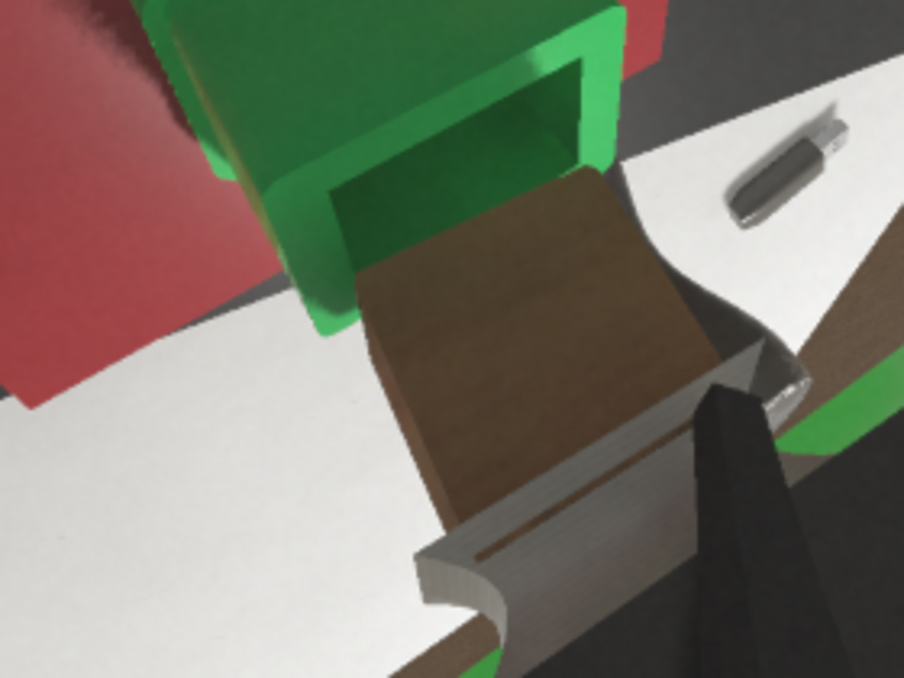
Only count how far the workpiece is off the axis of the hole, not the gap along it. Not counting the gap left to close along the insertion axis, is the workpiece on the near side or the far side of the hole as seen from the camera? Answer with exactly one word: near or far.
far
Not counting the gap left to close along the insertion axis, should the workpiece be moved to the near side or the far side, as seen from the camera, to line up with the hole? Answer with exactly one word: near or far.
near
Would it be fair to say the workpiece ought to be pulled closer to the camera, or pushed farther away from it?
pulled
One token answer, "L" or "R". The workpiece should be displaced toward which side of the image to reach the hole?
R
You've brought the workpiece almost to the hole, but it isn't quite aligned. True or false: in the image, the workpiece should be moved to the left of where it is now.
False
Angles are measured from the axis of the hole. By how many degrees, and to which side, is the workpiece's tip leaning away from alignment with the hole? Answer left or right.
5 degrees, right
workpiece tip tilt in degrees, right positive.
5
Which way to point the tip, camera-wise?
Away from the camera.
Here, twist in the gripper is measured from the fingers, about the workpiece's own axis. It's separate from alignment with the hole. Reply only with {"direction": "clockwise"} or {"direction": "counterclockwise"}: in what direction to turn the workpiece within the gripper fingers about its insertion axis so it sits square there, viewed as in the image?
{"direction": "clockwise"}
